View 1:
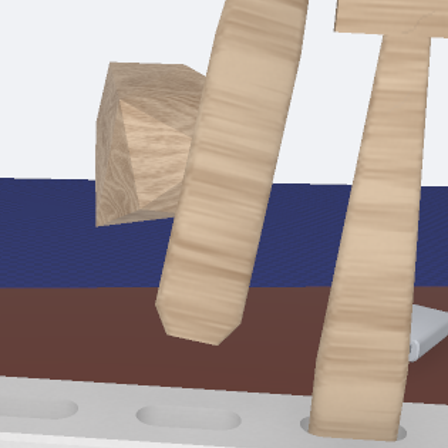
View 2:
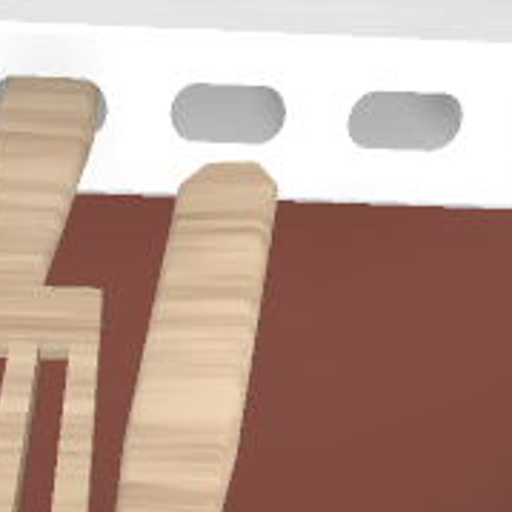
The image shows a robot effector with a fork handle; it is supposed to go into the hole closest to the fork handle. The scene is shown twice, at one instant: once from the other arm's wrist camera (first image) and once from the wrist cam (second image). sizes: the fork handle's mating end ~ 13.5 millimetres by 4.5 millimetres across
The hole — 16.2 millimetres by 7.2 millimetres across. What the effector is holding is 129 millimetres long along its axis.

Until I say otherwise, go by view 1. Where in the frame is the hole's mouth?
(188, 417)
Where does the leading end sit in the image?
(192, 339)
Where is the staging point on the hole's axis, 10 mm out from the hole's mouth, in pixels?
(192, 357)
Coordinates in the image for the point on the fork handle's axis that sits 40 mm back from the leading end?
(250, 81)
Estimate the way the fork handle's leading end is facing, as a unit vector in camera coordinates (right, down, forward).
[-0.22, 0.98, 0.02]
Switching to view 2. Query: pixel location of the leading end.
(231, 170)
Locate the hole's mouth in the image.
(228, 114)
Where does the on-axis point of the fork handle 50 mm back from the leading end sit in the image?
(173, 480)
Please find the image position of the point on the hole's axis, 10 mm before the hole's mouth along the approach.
(232, 139)
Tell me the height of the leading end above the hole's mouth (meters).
0.0114 m
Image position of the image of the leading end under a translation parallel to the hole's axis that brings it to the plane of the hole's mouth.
(226, 141)
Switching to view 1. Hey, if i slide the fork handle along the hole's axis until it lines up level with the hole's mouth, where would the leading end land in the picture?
(188, 407)
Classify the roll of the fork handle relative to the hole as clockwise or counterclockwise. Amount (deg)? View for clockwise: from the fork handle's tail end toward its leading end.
Counterclockwise, 11°
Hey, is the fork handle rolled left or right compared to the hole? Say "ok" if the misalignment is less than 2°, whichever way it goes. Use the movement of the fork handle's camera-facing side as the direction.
Right
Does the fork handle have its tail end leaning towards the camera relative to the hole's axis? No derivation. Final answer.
No
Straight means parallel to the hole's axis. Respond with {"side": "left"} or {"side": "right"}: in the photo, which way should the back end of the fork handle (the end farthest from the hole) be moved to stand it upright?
{"side": "left"}
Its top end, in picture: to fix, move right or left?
left
